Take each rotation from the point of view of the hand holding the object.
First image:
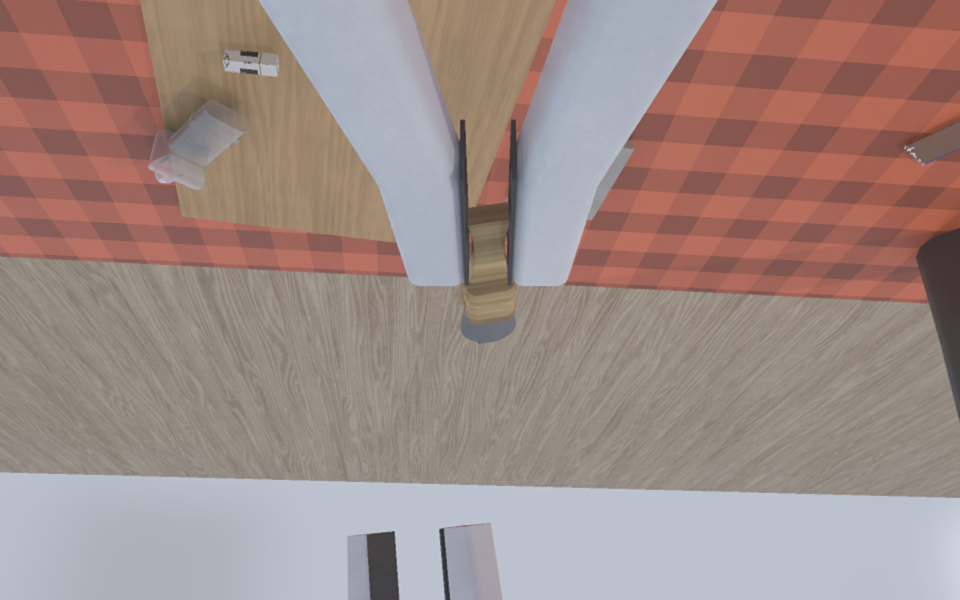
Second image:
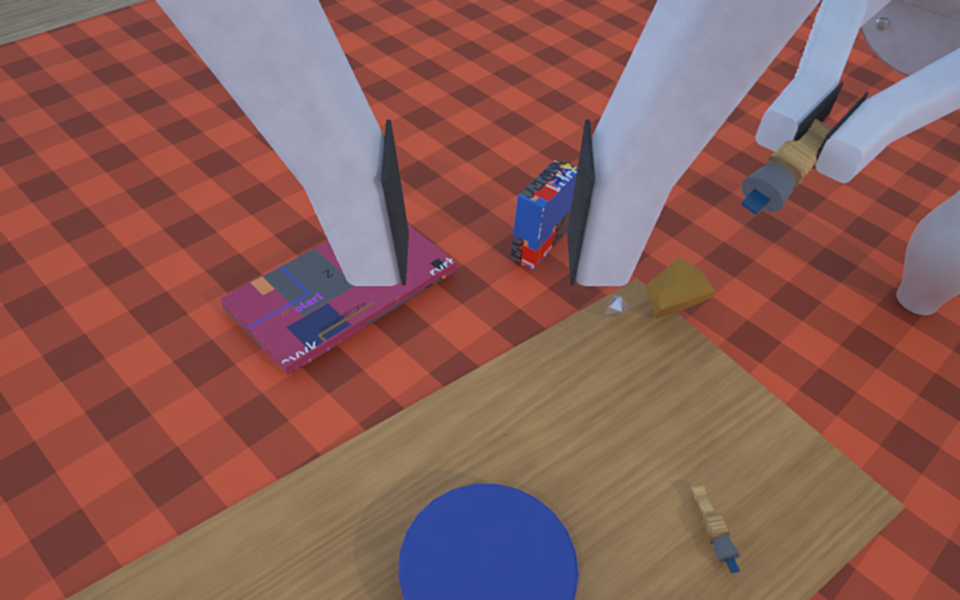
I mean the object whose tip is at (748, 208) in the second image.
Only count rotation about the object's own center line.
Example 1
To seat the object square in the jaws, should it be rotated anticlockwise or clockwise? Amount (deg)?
clockwise, 10.4°
